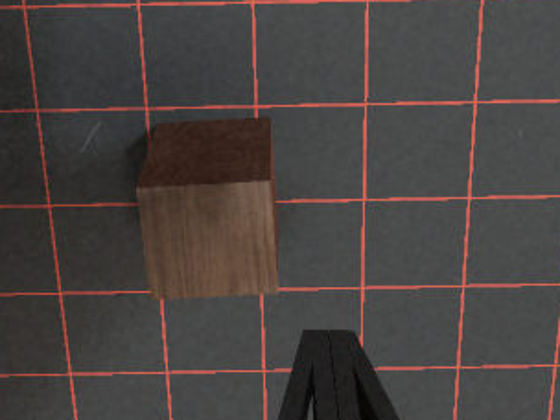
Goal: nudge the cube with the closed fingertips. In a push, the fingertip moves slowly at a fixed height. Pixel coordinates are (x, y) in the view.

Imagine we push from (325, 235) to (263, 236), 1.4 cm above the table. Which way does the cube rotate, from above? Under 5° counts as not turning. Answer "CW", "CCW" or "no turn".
CW
